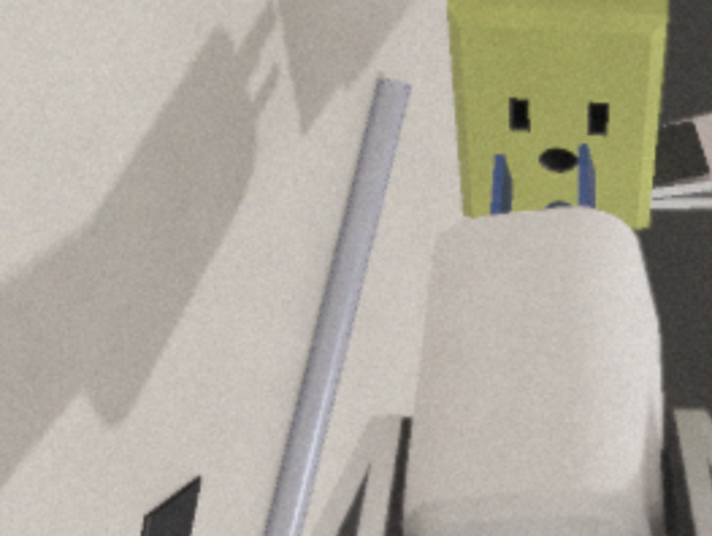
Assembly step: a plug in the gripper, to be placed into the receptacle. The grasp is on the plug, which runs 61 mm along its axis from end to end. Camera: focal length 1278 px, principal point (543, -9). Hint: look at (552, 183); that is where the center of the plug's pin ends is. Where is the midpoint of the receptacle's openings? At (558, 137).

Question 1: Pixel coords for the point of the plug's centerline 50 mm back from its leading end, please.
(542, 493)

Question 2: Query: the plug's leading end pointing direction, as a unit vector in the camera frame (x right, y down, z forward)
[0.03, -0.65, 0.76]

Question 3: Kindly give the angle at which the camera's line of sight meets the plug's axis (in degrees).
48.8°

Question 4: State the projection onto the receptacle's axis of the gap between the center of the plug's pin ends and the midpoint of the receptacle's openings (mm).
14 mm

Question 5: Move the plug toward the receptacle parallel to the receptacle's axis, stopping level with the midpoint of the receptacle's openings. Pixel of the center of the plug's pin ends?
(558, 114)

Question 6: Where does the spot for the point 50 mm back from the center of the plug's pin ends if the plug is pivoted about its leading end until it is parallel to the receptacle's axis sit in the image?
(524, 503)

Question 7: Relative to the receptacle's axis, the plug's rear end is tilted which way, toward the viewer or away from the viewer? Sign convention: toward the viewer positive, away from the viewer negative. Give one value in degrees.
3.5

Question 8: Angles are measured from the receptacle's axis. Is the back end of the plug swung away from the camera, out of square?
No

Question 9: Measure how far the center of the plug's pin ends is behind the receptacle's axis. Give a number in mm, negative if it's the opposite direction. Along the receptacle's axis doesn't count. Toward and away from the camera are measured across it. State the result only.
-6

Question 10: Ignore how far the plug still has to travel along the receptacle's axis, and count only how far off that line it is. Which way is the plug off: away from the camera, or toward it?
toward

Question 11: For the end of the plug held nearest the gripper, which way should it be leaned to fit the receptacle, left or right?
left

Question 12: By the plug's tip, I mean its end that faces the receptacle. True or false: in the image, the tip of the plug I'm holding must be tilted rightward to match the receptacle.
True

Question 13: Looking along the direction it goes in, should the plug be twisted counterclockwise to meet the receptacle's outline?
No.

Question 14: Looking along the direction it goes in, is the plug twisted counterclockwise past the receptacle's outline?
Yes.

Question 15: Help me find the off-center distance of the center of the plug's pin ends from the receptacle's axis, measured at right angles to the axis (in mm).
6 mm
